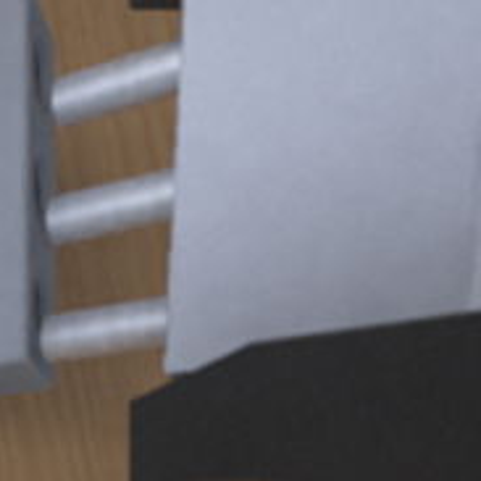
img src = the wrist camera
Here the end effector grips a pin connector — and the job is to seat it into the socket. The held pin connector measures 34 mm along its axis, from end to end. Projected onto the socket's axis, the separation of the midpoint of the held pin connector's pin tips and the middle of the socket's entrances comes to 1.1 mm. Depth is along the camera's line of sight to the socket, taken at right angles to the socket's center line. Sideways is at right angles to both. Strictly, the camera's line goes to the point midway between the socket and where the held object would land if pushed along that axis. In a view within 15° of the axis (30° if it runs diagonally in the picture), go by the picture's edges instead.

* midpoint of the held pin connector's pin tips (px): [55, 221]
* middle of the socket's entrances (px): [42, 191]
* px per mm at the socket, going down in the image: 10.4
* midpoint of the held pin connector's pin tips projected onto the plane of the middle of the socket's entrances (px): [43, 224]

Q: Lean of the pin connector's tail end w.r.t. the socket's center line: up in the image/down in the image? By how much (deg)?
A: 1.3° up

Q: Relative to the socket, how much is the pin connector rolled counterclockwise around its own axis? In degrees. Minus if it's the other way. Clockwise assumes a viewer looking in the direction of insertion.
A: 0.0

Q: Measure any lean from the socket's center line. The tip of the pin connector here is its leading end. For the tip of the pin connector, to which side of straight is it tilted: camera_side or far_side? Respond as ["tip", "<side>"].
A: ["tip", "far_side"]

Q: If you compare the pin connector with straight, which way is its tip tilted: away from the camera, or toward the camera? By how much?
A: Away from the camera, 10.6 degrees

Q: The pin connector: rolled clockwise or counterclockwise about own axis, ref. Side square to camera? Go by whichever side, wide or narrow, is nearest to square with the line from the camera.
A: clockwise
